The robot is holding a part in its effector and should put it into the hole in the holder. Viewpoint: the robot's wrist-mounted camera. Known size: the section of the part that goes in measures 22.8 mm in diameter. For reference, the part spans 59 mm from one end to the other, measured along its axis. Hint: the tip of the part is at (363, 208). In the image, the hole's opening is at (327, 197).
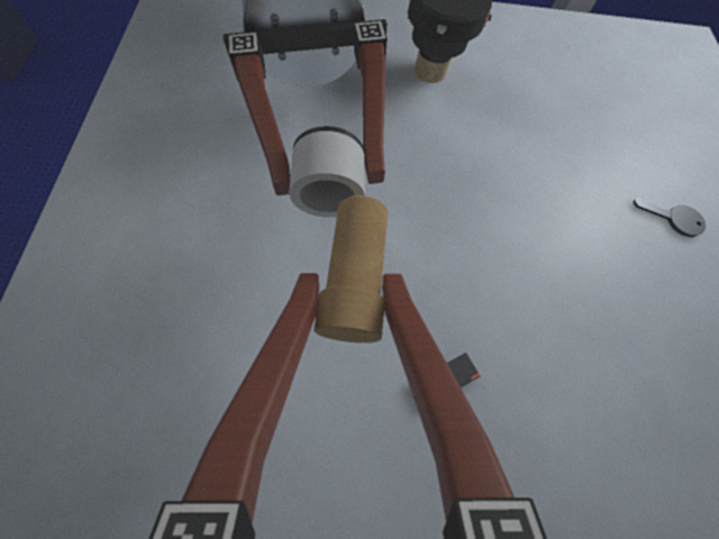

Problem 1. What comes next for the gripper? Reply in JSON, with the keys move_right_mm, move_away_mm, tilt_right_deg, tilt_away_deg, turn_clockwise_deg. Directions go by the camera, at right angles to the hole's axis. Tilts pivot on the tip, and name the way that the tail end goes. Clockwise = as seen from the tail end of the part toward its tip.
{"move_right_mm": -16.7, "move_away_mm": 4.4, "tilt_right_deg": 7, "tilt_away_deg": -2, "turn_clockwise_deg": 0}
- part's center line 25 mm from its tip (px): (357, 258)
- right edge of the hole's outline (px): (355, 197)
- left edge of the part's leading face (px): (341, 205)
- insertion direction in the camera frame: [-0.01, -0.92, 0.40]
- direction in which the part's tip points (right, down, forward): [0.11, -0.92, 0.37]
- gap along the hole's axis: 8.7 mm
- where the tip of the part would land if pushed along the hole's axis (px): (363, 192)
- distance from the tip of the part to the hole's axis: 17.3 mm
